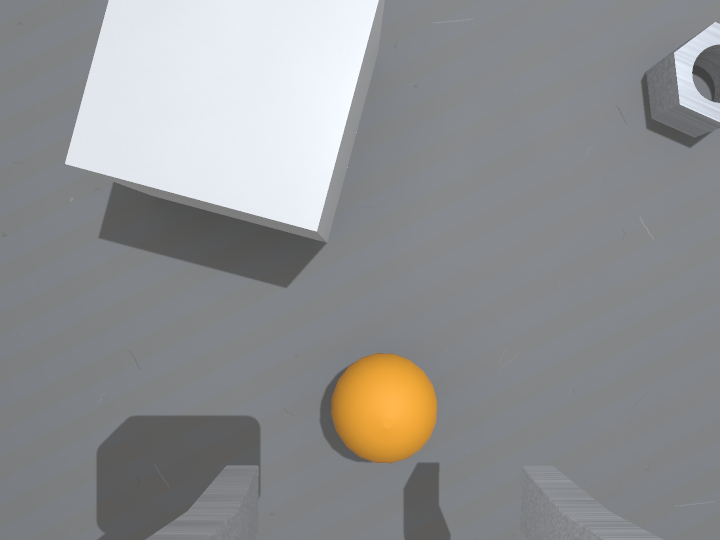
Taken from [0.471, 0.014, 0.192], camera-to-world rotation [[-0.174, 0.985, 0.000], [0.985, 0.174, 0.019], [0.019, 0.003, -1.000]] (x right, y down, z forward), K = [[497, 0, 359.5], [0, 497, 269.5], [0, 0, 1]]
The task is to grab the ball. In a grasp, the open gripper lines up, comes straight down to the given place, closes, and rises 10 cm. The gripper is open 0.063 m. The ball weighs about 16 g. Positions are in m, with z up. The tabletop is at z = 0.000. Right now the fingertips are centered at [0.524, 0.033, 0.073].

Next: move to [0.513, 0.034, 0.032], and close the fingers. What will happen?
It slips out of the fingers as they lift.

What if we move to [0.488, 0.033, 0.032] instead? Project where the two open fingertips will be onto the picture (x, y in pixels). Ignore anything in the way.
[301, 329] and [496, 330]

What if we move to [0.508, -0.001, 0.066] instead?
[140, 401] and [390, 402]
